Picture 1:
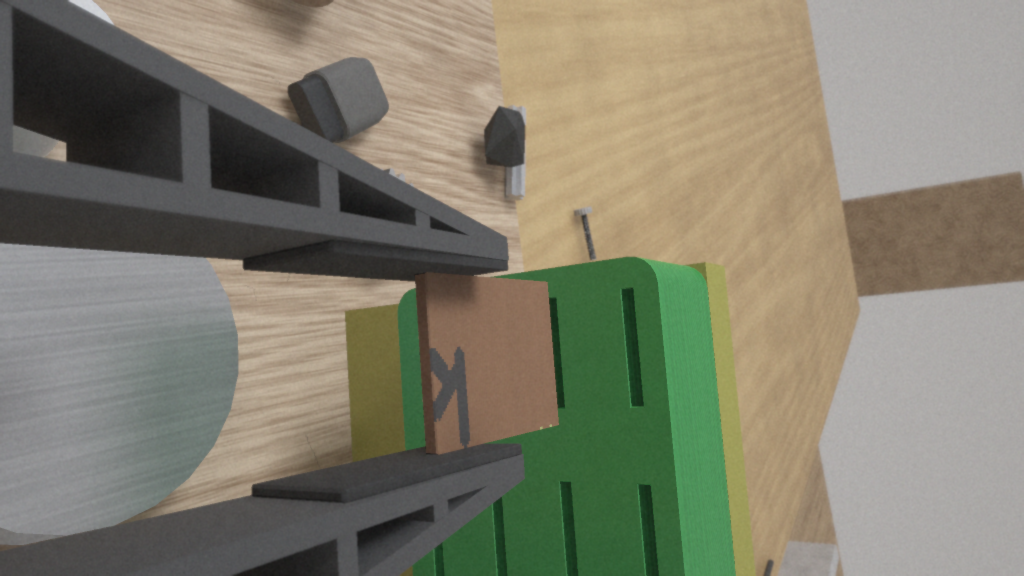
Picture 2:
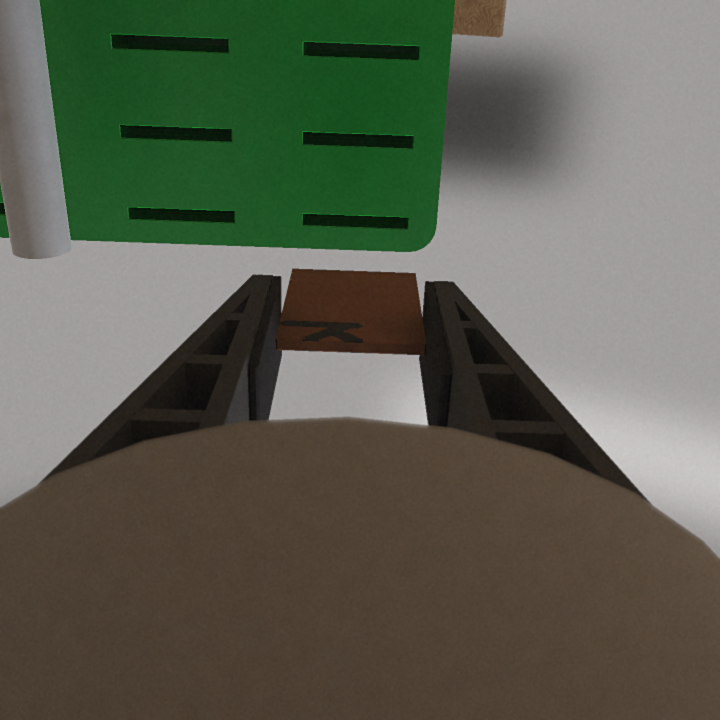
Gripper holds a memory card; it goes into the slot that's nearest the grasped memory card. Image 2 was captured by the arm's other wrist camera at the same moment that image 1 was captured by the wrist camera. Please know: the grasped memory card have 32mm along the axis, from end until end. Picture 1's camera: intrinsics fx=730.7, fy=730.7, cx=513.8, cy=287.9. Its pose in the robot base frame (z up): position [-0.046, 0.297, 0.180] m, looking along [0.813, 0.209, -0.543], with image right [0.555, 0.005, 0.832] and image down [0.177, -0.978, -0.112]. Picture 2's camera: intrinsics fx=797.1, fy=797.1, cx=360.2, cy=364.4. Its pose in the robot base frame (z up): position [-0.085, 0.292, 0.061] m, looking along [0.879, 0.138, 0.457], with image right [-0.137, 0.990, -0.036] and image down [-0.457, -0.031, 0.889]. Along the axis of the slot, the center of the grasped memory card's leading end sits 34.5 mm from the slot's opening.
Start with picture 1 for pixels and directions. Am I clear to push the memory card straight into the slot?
Yes. It's lined up and straight, so push it straight in.
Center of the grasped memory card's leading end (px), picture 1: [548, 353]
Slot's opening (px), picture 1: [631, 347]
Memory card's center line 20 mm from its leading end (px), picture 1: [478, 358]
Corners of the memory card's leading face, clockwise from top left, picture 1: [537, 283], [548, 281], [559, 424], [548, 424]
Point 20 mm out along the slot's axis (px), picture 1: [587, 350]
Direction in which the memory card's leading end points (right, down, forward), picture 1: [0.55, 0.03, 0.84]
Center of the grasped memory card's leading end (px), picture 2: [353, 275]
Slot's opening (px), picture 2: [355, 221]
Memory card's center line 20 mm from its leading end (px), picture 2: [352, 316]
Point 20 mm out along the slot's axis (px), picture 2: [354, 249]
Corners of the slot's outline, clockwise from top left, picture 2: [302, 214], [408, 217], [407, 229], [302, 225]
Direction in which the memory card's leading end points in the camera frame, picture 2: [0.01, -0.46, 0.89]
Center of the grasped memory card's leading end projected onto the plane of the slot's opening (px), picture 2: [355, 222]
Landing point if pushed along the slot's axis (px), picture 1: [633, 346]
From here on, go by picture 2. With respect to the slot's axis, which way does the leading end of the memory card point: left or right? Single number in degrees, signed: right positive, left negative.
0
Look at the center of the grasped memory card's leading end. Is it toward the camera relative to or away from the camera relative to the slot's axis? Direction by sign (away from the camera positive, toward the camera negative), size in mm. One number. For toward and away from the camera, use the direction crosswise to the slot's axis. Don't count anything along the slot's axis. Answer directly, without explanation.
0.3
